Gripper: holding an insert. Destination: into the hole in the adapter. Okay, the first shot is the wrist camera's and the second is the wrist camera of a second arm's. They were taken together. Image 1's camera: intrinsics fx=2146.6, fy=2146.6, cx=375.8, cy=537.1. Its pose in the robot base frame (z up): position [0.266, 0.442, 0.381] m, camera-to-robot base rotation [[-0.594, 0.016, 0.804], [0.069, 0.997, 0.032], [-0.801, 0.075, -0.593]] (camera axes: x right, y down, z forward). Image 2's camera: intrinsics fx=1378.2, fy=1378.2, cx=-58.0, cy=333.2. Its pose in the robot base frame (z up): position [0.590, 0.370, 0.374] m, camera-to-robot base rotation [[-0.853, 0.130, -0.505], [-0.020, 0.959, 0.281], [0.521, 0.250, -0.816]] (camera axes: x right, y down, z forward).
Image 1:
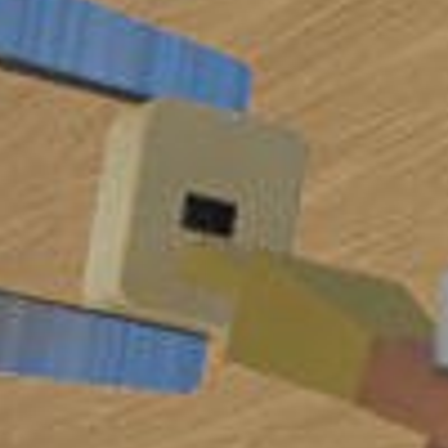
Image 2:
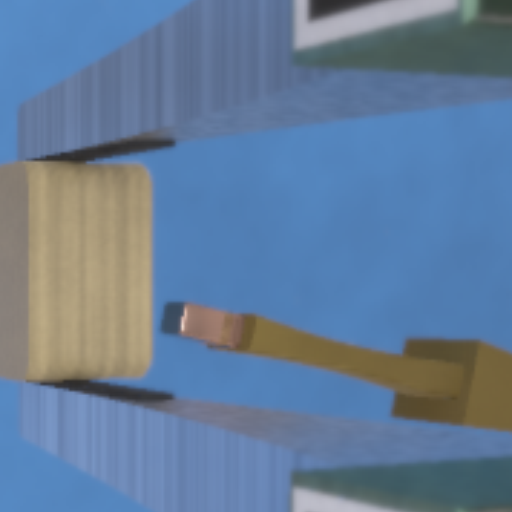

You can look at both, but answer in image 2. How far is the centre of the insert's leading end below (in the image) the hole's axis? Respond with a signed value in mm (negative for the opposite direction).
6.0
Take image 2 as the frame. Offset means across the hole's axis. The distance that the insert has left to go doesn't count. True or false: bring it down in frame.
False
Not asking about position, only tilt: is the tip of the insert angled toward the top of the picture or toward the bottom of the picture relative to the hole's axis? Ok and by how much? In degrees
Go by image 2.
13° up
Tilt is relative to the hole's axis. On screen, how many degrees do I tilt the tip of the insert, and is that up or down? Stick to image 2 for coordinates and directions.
13°, down
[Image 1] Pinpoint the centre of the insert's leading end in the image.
(217, 260)
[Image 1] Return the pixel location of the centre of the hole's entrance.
(209, 216)
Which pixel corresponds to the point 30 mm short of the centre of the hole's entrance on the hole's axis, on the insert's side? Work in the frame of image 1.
(295, 190)
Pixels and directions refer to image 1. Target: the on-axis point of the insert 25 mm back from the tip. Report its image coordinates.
(274, 296)
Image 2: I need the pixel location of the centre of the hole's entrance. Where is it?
(119, 271)
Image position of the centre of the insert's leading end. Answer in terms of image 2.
(172, 317)
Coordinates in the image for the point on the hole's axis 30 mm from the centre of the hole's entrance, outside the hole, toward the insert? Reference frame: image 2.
(327, 269)
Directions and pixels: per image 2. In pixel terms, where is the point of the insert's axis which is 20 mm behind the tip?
(308, 350)
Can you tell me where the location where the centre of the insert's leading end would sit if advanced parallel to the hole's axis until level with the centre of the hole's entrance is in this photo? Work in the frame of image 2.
(120, 318)
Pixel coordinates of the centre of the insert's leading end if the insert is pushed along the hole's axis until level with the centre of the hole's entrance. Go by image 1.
(198, 264)
